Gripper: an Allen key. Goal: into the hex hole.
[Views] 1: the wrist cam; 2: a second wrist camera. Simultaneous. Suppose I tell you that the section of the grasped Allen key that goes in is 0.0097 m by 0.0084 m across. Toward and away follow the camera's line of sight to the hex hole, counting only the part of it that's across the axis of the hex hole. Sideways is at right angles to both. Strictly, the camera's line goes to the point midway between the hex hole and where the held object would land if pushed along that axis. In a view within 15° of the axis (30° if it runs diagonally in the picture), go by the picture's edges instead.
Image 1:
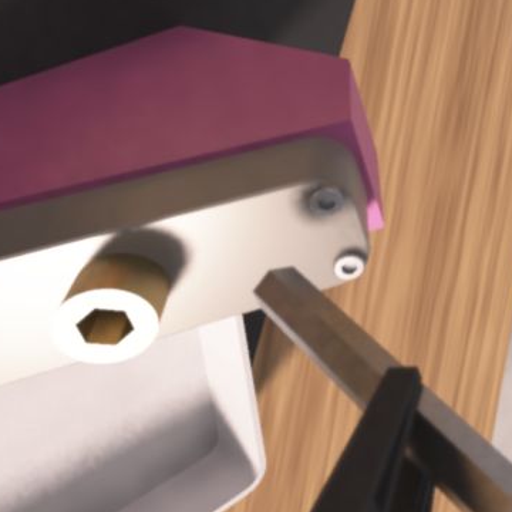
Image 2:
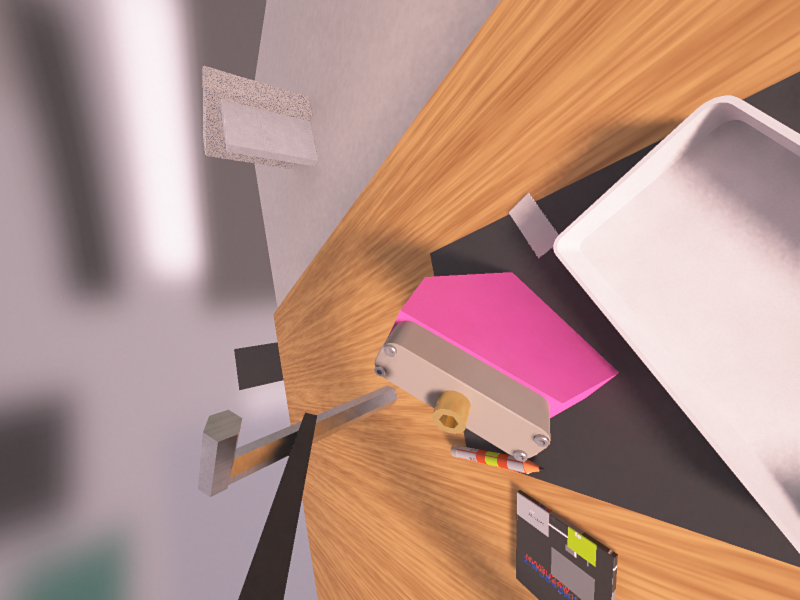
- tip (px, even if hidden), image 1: (275, 285)
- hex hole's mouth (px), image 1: (105, 327)
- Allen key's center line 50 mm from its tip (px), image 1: (423, 427)
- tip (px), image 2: (391, 394)
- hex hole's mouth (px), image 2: (448, 421)
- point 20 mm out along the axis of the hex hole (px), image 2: (437, 457)
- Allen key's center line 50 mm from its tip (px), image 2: (296, 437)
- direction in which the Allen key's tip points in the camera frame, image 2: [0.70, -0.11, 0.70]
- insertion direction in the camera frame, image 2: [0.38, -0.48, 0.79]
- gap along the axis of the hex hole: 3.5 mm
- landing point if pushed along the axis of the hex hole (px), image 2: (394, 389)
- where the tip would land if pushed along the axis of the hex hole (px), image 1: (277, 275)
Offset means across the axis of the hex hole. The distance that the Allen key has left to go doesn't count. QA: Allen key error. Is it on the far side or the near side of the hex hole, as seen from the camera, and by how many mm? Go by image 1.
Near side, 16.1 mm
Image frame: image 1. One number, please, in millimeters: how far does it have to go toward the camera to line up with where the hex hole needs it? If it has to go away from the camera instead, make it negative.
-16.1 mm
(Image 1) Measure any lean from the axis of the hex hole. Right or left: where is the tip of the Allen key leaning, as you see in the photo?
left
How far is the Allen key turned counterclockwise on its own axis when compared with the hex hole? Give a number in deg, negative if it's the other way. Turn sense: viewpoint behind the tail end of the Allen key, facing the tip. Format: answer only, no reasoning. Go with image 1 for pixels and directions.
2
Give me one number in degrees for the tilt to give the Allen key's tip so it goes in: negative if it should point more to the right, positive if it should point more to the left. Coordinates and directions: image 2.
+27°
